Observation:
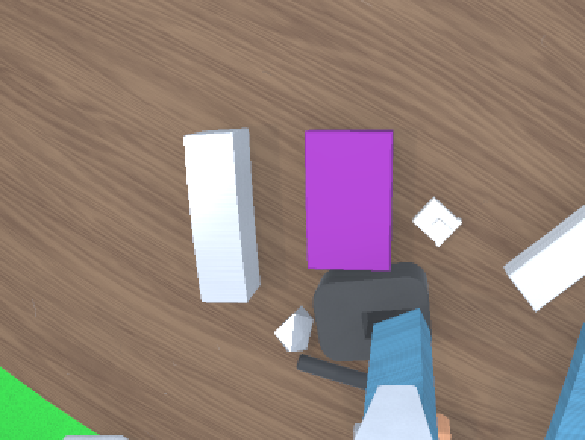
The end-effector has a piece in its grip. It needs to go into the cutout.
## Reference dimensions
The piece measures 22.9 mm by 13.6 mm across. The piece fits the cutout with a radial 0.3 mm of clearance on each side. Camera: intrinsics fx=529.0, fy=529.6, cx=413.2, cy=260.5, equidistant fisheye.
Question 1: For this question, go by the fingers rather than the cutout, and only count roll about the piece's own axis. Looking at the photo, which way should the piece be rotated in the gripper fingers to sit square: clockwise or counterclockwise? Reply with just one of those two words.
clockwise
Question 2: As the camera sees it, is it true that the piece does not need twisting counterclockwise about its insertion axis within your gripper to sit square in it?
Yes
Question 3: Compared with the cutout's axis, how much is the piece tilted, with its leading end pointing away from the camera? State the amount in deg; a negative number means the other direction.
-5
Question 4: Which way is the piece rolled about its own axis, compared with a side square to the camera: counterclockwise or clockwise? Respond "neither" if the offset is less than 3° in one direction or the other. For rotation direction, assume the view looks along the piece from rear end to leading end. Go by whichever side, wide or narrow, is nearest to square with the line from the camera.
counterclockwise
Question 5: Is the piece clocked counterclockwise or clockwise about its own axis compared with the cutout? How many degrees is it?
counterclockwise, 17°
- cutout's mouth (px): (387, 324)
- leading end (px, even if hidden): (402, 327)
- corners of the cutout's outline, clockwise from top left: (361, 312), (411, 308), (413, 335), (364, 339)
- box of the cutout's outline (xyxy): [361, 308, 413, 339]
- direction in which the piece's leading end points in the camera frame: [-0.01, -0.39, 0.92]
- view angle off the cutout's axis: 25°
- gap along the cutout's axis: 3.1 mm
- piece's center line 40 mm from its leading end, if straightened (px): (400, 369)
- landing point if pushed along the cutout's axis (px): (402, 324)
